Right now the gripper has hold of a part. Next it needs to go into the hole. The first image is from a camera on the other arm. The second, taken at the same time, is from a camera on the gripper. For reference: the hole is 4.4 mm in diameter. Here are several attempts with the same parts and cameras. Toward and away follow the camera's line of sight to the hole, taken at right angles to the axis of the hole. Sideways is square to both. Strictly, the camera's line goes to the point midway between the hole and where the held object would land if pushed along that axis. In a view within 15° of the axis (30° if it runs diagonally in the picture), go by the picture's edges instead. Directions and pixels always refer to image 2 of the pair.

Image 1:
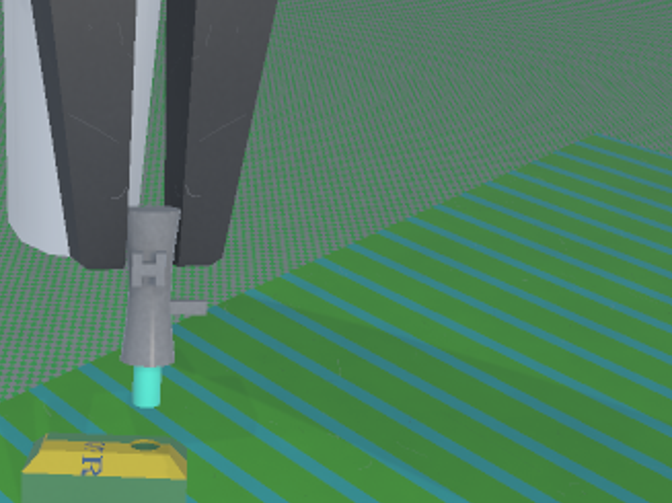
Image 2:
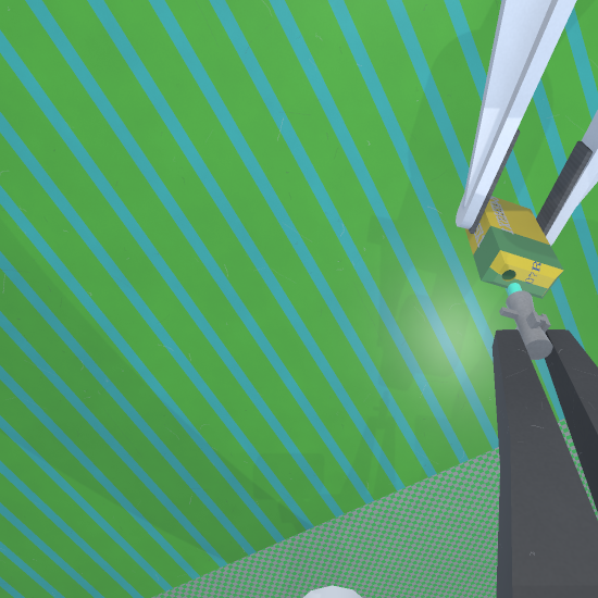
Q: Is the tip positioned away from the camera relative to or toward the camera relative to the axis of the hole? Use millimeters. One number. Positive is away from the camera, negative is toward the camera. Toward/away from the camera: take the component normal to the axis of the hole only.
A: 0
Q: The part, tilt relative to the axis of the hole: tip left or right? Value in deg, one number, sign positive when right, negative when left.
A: 0

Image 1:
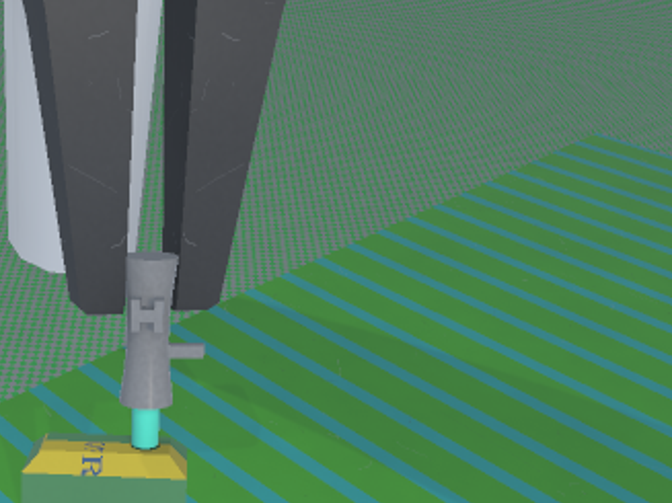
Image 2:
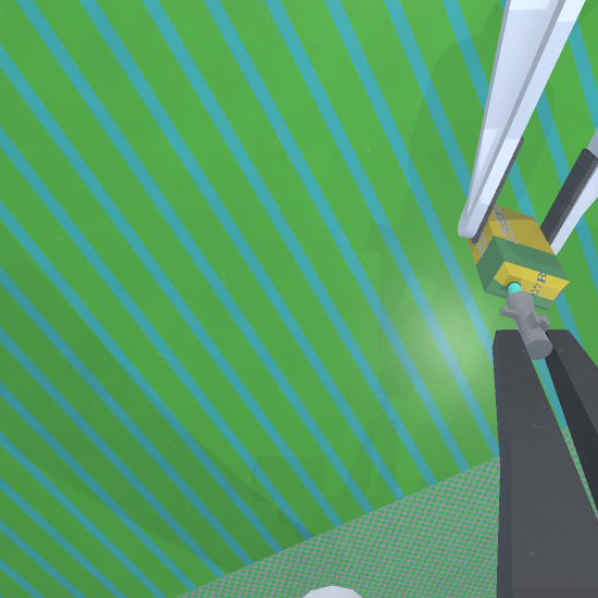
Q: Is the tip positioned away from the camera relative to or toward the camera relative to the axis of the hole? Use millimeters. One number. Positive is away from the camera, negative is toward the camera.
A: 0
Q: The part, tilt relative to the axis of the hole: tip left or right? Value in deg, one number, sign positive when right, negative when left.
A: 0

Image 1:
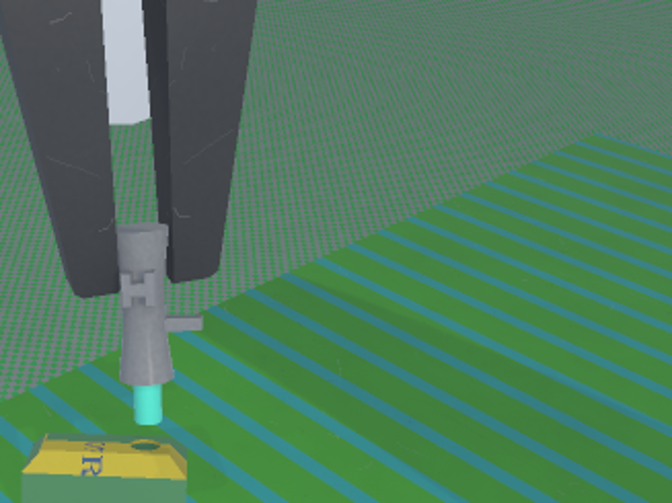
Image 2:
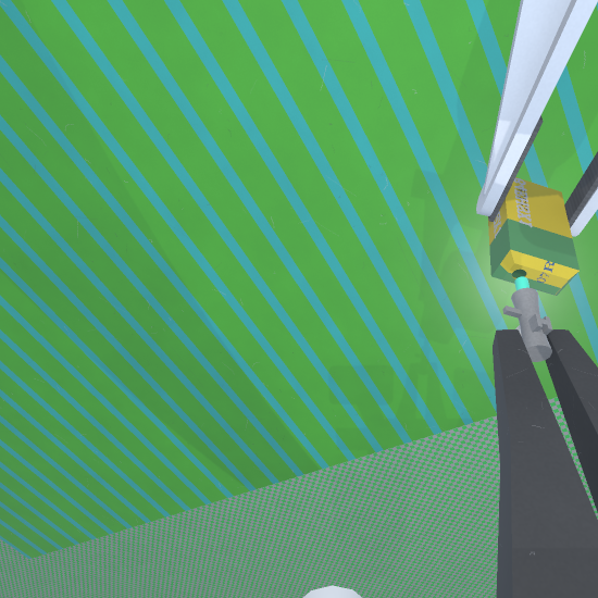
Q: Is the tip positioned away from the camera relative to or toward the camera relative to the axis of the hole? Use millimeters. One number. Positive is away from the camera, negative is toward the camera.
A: -1
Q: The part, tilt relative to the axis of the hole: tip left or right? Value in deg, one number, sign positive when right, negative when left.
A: -4

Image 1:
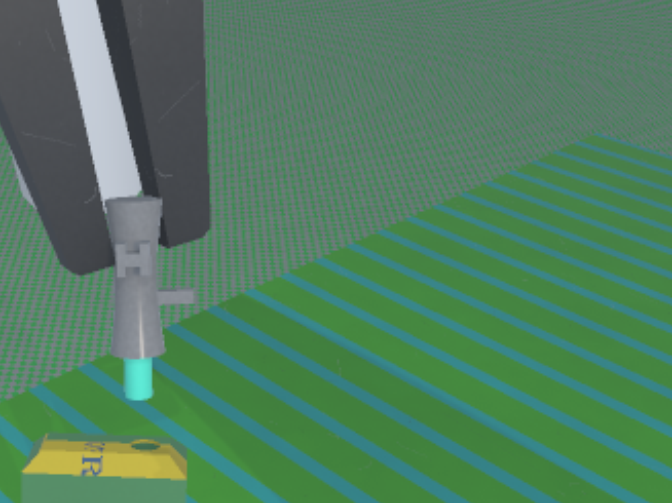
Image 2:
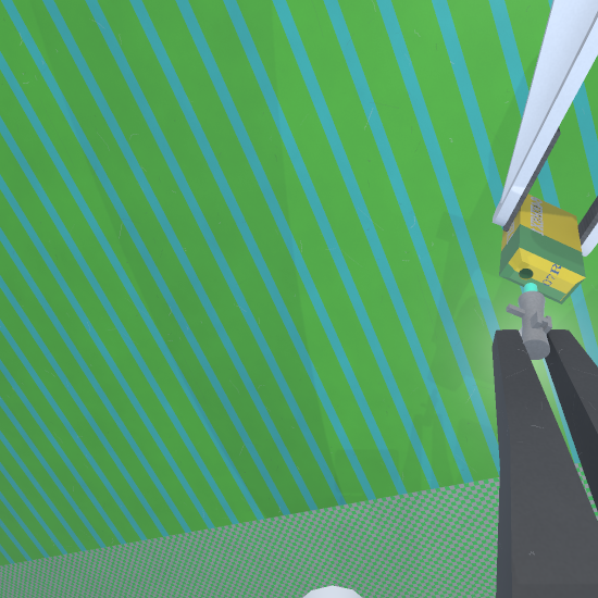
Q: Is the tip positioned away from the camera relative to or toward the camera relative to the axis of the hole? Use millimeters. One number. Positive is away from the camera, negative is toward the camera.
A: 0
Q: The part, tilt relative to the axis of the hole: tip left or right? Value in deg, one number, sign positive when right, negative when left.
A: -2
